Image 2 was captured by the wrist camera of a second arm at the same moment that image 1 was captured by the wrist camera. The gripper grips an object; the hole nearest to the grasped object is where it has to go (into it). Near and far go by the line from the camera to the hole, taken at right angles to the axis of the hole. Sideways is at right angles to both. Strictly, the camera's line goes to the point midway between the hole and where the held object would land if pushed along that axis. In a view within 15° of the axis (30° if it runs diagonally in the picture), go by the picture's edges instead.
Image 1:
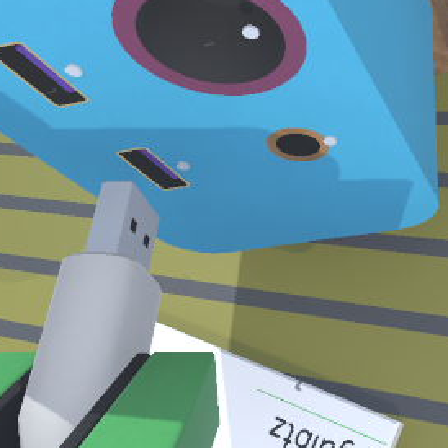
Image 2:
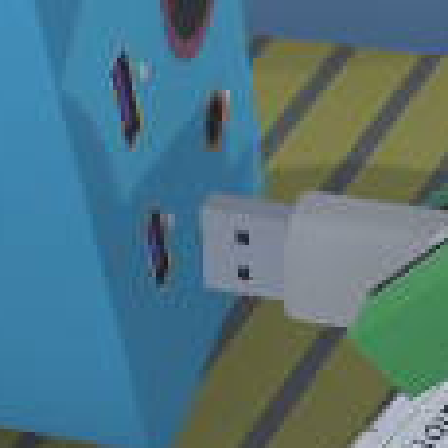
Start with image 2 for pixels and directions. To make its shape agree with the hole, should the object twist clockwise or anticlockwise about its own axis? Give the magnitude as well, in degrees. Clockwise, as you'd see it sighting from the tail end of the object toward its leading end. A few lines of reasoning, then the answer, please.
Across its leading end, its midline runs from [204, 199] to [207, 279]
Matched to the hole, that would run from [200, 206] to [211, 271]
So it's rolled about 16° clockwise
Final answer: 16 degrees anticlockwise
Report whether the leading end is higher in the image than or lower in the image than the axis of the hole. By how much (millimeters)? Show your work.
Leading end at [206, 240], hole at [157, 248]
Gap along the axis ≈ 7.2 mm
Pushed straight in, it lands at [153, 231]
Its miss has a component of 15.9 px toward the top of the picture
Scale that way ≈ 7.69 px/mm
Offset = 15.9 / 7.69 = 2.1 mm
Final answer: 2.1 mm higher
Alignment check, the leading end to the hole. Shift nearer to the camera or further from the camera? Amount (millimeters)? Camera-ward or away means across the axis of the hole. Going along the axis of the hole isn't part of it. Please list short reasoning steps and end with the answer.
Image 2: leading end at [206, 240], hole at [157, 248]
Image 1: leading end at [132, 199], hole at [154, 169]
Let g be the gap along the axis, d the offset away from image 2's camera, and s the offset downward in image 2
s ≈ -2.1 mm
In image 2 it looks 6.0 mm out along the axis: 0.95 g + 0.32 d = 6.0
In image 1 it looks -2.1 mm across the axis (right is positive): 0.99 d - 0.15 s = -2.1
Solving: g = 7.1 mm, d = -2.4 mm
Final answer: 2.4 mm further
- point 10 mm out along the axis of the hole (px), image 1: [142, 225]
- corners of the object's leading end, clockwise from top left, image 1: [102, 180], [133, 180], [160, 217], [132, 217]
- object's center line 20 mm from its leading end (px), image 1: [102, 328]
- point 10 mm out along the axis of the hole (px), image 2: [230, 260]
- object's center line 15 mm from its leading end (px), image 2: [318, 258]
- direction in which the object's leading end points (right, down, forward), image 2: [-0.97, -0.18, 0.14]
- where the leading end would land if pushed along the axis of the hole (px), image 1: [142, 159]
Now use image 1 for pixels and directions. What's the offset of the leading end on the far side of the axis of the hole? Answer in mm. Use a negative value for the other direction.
-2.4
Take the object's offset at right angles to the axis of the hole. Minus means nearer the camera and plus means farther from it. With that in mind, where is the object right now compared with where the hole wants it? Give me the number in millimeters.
-2.4 mm
